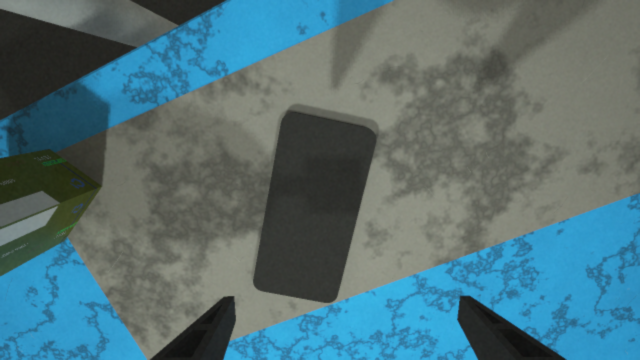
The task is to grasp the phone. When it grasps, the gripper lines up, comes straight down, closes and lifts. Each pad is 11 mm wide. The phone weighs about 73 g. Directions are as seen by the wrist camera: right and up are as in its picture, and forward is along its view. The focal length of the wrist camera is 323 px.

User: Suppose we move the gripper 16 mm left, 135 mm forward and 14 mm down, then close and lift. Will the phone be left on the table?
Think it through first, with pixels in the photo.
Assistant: Open fingertips: (259, 260) and (368, 259)
Their height above the table: 6 mm
Way in: a finger hits the phone at (257, 255).
Answer: Yes.

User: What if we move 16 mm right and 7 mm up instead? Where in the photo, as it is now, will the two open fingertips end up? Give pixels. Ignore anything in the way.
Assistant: (275, 291) and (498, 290)

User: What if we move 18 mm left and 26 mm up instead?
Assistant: (189, 243) and (412, 243)

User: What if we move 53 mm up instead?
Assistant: (235, 173) and (458, 172)
